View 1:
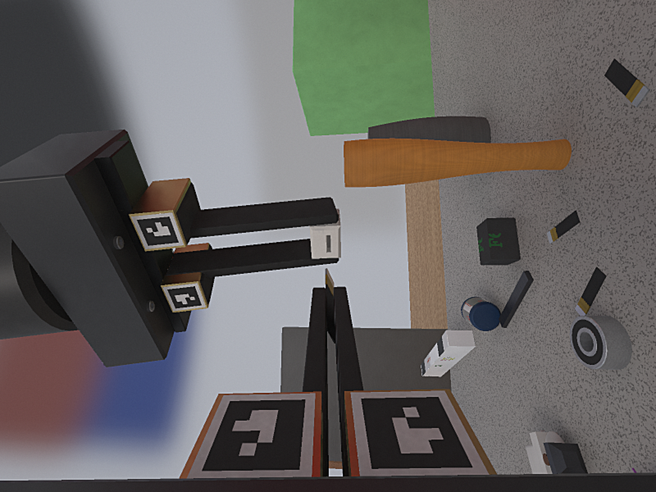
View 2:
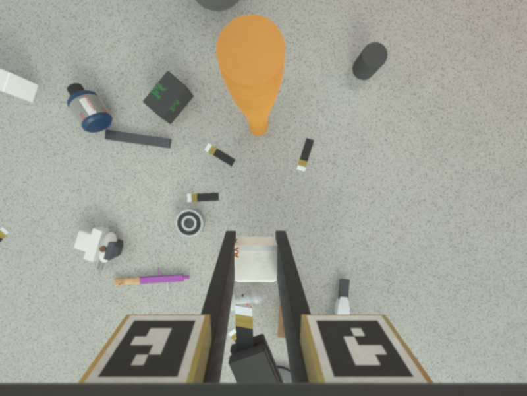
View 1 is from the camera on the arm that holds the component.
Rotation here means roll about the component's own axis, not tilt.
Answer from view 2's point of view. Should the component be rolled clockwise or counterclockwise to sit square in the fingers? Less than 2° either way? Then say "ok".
counterclockwise
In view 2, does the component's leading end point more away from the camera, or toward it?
toward
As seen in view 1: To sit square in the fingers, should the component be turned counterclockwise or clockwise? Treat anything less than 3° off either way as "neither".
clockwise
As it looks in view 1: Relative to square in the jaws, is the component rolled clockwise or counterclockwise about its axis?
counterclockwise
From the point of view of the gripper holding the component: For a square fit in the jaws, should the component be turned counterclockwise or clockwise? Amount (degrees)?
19° clockwise
